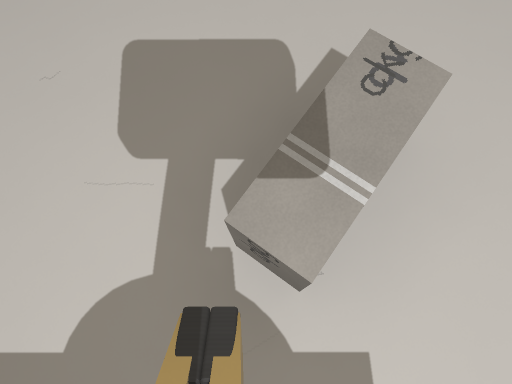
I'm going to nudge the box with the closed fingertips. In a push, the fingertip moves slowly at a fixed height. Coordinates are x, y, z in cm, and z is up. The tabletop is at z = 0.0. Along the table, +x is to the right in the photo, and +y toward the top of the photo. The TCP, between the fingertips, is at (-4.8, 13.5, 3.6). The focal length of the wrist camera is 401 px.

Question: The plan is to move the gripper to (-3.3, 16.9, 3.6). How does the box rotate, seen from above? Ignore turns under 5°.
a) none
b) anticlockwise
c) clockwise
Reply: c

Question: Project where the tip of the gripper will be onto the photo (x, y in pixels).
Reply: (274, 198)

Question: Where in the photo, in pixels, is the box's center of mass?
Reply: (332, 169)
